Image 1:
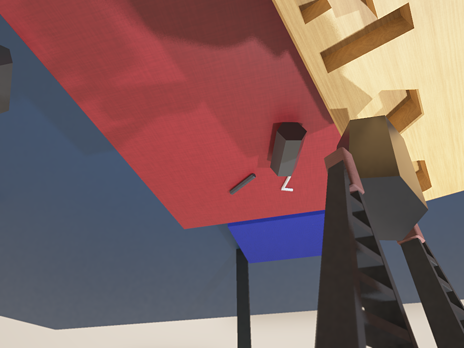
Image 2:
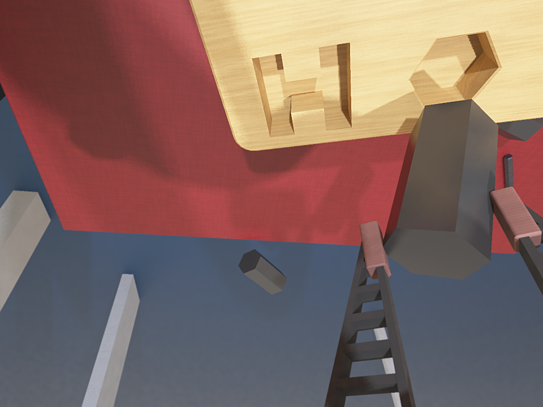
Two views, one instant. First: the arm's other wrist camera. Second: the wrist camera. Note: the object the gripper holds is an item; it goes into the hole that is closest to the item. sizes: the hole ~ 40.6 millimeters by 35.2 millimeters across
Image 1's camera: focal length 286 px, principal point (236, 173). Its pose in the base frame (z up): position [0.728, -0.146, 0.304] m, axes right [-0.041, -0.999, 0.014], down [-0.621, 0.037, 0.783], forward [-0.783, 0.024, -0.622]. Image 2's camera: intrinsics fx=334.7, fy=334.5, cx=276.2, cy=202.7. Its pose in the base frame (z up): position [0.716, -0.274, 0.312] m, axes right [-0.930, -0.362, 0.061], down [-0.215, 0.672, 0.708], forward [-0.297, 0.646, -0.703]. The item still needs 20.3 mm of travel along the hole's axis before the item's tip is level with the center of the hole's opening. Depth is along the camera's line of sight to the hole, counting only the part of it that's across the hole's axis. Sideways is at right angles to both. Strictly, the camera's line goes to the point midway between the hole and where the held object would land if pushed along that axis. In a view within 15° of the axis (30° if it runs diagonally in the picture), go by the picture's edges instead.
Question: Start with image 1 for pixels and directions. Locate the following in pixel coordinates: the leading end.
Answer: (368, 142)
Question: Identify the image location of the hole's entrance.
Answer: (389, 115)
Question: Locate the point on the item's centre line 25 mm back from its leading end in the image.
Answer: (370, 161)
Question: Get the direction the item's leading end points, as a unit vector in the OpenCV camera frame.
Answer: [0.33, -0.50, 0.80]
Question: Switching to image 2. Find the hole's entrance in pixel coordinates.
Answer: (453, 74)
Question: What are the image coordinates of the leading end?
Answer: (451, 130)
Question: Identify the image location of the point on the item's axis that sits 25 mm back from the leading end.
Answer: (445, 168)
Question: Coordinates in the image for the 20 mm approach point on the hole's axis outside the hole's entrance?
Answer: (468, 95)
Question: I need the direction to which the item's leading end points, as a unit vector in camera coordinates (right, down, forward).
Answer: [0.37, -0.78, 0.51]
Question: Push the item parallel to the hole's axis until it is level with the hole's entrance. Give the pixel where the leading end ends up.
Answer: (439, 107)
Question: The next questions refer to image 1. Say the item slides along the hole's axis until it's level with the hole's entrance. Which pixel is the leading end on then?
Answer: (360, 122)
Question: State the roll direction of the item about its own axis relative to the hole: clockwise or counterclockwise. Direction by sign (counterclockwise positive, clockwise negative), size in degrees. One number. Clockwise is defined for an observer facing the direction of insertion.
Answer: 16
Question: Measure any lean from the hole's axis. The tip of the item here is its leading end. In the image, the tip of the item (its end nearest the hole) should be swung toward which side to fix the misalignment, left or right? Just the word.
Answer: left
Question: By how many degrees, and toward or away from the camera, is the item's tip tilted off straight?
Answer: 21 degrees, away from the camera.
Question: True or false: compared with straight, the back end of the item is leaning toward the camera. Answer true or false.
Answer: true
